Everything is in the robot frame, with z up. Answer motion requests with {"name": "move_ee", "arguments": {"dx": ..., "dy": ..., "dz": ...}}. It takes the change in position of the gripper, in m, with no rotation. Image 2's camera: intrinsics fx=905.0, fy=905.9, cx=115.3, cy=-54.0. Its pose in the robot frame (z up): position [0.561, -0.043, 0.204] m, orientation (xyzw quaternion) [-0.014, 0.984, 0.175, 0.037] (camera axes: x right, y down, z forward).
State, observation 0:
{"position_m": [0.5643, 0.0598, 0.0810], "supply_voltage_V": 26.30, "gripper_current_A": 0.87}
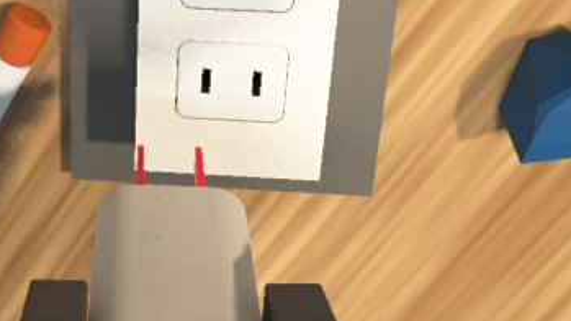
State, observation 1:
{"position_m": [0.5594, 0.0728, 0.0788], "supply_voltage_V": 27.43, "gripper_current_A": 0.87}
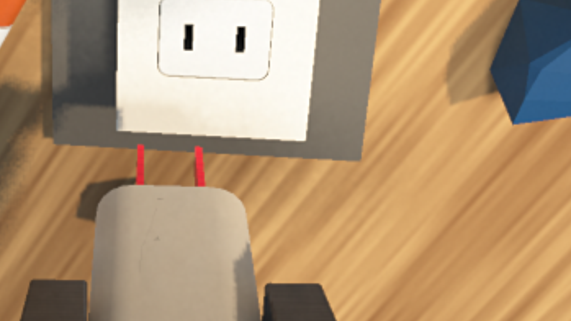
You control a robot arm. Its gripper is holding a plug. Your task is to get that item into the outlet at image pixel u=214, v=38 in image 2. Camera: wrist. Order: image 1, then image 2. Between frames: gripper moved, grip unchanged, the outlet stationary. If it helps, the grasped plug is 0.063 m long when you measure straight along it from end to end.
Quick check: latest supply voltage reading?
27.43 V

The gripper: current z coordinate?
0.0788 m

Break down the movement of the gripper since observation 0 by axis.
[-0.0049, 0.0130, -0.0022]

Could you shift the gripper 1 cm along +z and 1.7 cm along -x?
{"name": "move_ee", "arguments": {"dx": -0.0170, "dy": 0.0000, "dz": 0.0100}}
